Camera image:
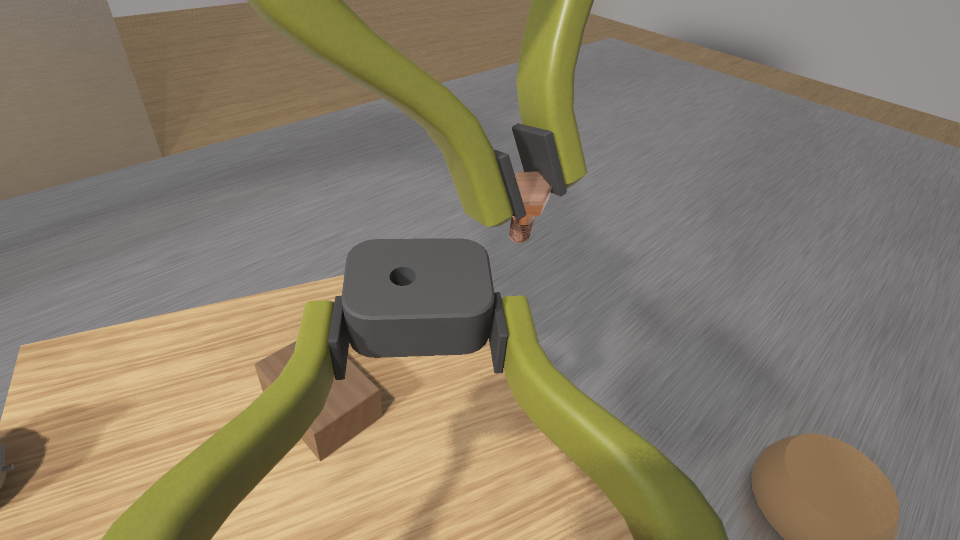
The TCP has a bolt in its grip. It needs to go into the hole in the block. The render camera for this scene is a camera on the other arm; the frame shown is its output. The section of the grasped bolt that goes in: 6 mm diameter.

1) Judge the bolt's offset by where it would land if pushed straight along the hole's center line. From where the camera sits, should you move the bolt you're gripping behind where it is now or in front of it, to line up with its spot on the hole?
In front
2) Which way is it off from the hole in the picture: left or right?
Right
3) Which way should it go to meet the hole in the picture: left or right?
Left
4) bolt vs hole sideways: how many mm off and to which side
30.0 mm, right
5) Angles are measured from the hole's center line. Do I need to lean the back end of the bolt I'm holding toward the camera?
No.
